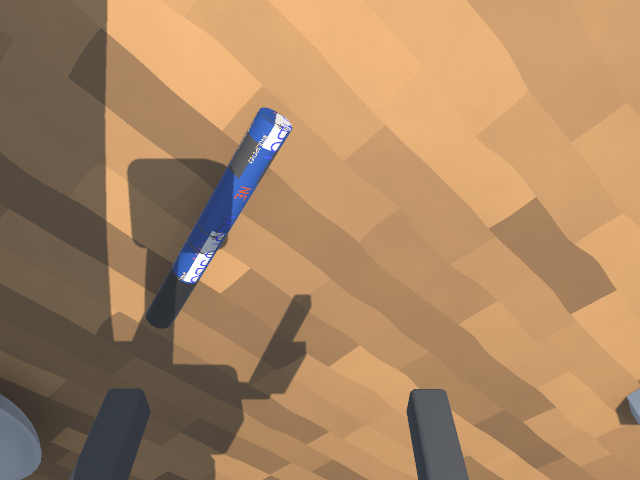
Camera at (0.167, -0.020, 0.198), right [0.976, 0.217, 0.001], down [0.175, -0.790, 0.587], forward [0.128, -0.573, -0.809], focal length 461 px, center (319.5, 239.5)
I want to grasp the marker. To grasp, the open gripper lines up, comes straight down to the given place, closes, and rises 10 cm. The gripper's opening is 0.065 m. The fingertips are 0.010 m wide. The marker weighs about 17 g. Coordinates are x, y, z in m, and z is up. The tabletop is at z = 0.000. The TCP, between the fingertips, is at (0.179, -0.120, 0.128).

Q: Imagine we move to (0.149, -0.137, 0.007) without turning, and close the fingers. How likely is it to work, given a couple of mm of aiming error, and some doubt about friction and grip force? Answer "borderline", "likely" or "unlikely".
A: borderline

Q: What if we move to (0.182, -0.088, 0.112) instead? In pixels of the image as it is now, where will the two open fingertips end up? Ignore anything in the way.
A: (184, 268) and (455, 268)
